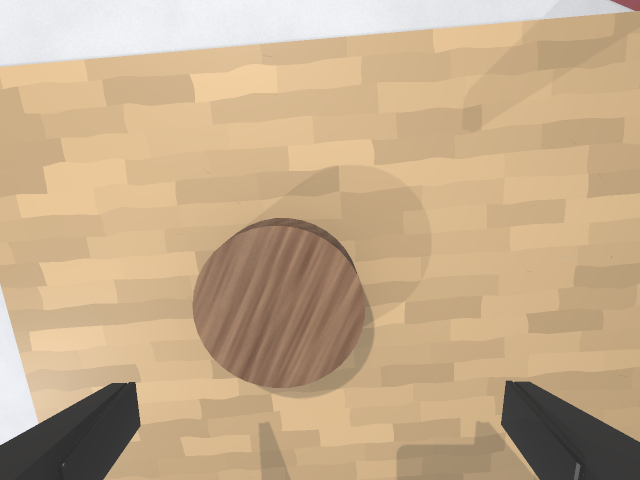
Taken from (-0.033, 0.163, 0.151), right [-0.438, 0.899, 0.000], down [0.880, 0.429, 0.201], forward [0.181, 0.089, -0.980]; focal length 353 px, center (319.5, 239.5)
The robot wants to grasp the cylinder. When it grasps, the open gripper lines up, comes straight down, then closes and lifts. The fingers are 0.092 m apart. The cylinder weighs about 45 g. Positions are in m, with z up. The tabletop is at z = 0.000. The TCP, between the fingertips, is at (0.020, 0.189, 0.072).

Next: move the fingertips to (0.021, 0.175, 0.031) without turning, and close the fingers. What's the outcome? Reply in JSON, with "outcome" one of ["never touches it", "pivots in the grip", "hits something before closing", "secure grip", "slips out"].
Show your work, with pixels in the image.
Open fingertips: (157, 316) and (409, 316)
Their height above the table: 0.031 m
Way in: clear.
Between the pads: nothing. They close 0.010 m short of it.
Answer: {"outcome": "never touches it"}
